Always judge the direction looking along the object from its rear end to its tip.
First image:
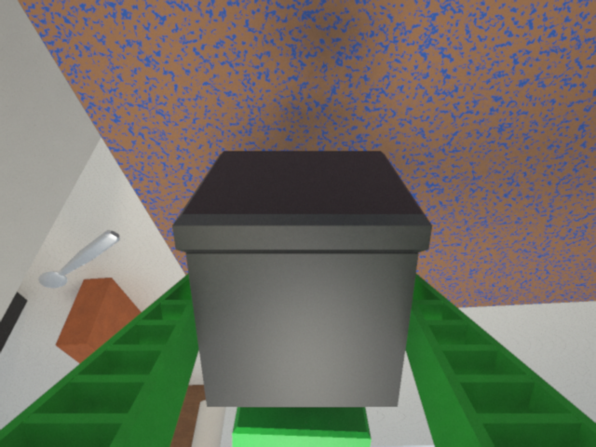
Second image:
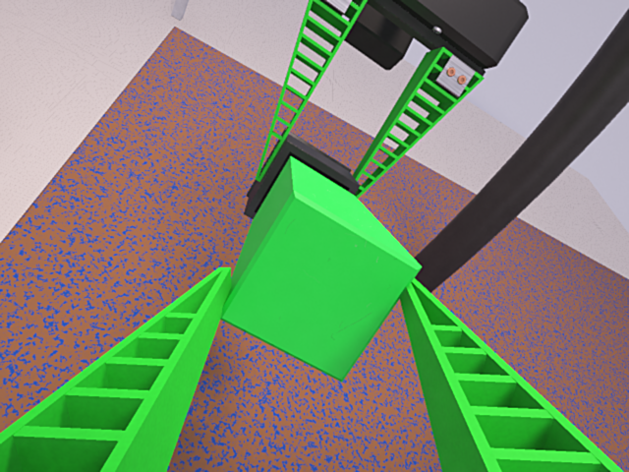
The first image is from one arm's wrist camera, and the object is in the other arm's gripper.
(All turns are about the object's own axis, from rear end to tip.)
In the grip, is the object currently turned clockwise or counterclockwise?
Clockwise
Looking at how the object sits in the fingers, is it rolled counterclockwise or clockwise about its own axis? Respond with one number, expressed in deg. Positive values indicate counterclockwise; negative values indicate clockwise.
-29
